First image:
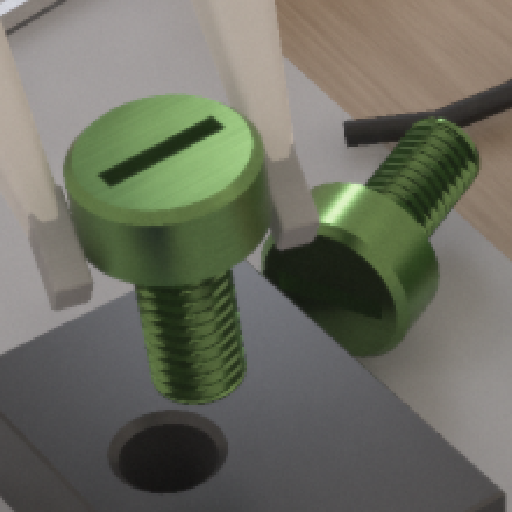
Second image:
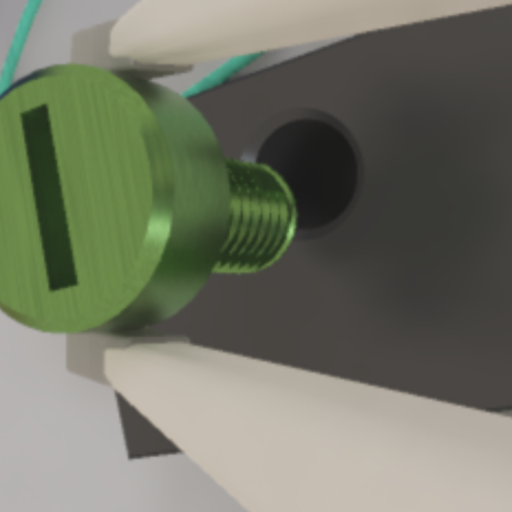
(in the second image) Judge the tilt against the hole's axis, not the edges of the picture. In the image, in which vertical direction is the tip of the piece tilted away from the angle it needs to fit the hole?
Down
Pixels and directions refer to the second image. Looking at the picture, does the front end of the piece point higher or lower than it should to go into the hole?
lower
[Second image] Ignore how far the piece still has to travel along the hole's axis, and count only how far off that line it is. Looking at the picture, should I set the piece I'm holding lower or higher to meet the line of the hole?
higher
